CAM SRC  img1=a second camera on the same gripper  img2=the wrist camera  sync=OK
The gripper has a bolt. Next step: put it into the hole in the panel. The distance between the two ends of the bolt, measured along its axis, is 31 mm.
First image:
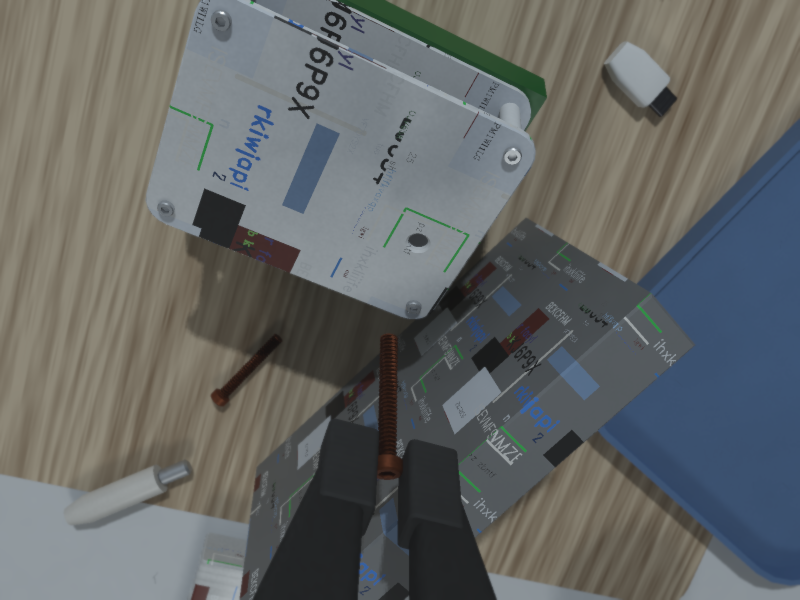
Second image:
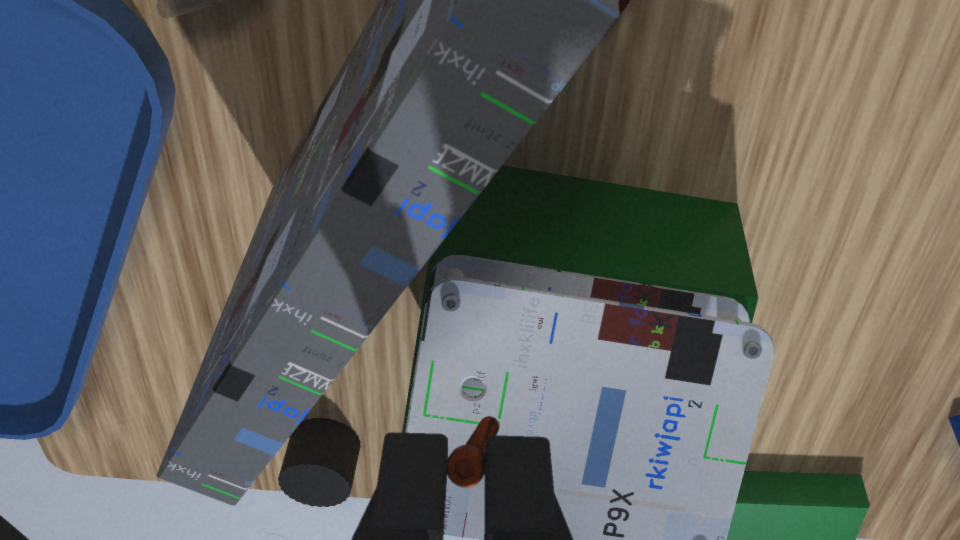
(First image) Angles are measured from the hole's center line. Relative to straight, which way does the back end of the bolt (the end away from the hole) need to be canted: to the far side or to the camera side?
Camera side

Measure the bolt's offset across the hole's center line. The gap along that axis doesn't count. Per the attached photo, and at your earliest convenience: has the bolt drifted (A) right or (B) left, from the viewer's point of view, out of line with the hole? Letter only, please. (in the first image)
B

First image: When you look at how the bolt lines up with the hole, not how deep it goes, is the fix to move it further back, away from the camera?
No

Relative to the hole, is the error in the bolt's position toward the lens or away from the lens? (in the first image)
Away from the lens

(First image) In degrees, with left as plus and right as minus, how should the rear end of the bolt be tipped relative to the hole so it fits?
+5°

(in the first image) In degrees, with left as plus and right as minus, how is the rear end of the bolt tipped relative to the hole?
-5°

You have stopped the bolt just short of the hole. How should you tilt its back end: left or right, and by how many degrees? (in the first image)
Left, 5°
